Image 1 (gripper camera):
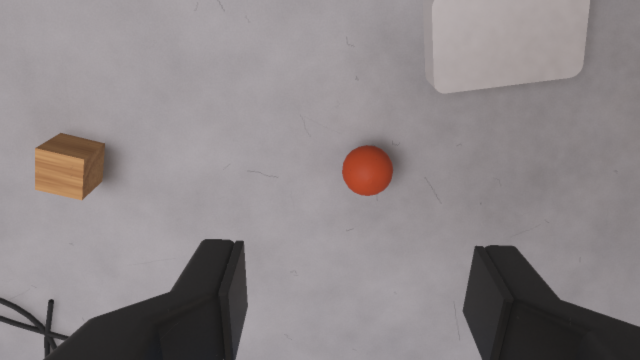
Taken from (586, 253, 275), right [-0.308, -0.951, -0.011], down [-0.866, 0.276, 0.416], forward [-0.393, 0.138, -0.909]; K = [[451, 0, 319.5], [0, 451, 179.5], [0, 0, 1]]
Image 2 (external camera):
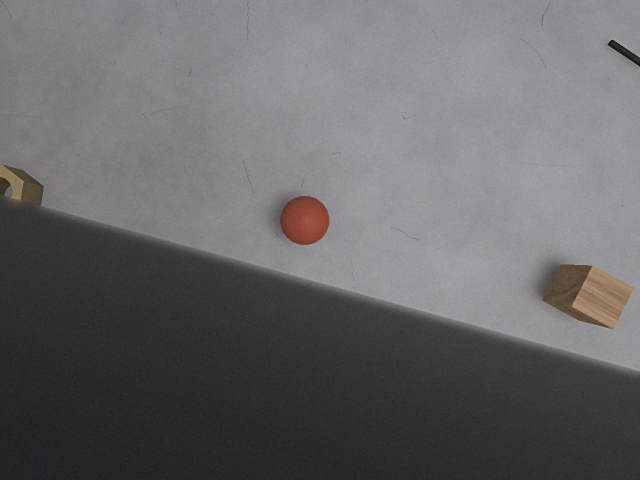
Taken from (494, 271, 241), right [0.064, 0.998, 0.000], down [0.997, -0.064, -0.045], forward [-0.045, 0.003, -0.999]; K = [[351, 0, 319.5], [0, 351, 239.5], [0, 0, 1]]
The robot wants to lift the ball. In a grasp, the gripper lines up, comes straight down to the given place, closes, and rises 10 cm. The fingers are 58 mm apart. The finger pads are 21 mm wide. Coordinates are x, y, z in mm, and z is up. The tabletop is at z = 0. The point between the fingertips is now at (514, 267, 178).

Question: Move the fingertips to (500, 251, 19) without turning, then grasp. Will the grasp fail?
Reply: Yes
